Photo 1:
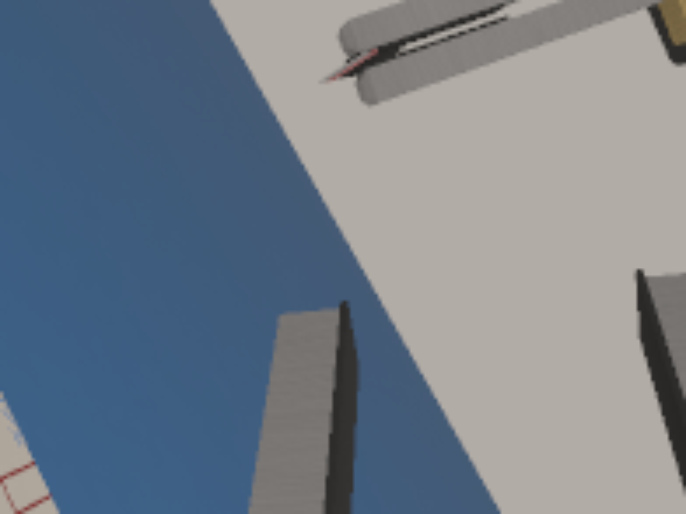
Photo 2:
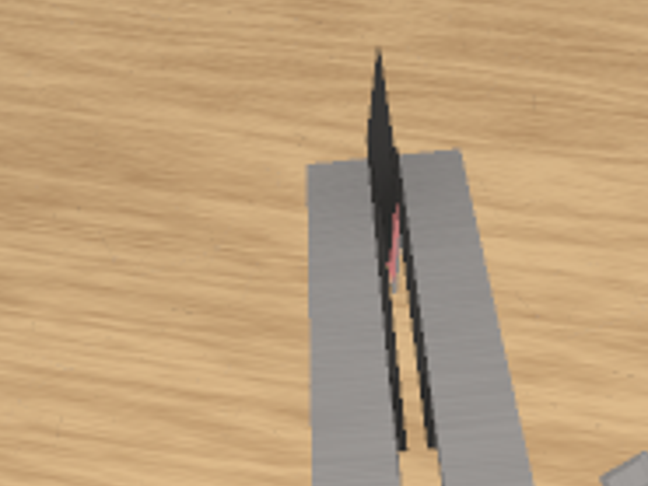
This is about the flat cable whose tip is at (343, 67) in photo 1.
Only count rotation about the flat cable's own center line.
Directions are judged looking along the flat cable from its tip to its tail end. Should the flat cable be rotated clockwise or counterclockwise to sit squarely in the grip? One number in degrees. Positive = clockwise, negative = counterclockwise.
11.5
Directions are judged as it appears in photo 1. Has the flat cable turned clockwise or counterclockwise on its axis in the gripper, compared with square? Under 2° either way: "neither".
Counterclockwise
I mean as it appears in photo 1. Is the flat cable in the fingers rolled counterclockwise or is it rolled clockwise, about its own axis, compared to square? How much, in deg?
11.5° counterclockwise
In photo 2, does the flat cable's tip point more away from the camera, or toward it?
Away
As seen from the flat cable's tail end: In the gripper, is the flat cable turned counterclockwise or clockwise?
Clockwise
